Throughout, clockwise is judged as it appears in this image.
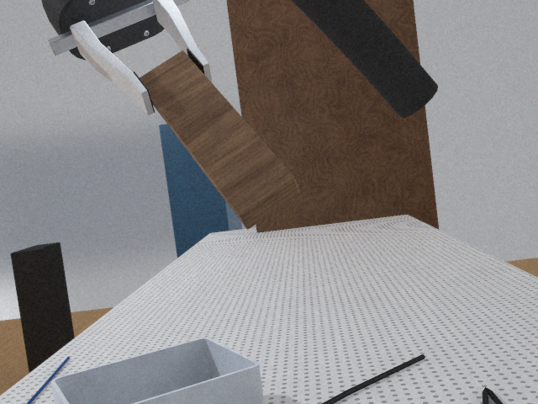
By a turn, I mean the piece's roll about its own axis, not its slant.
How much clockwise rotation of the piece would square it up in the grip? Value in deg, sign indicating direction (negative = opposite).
11
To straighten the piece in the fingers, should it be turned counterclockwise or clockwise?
clockwise
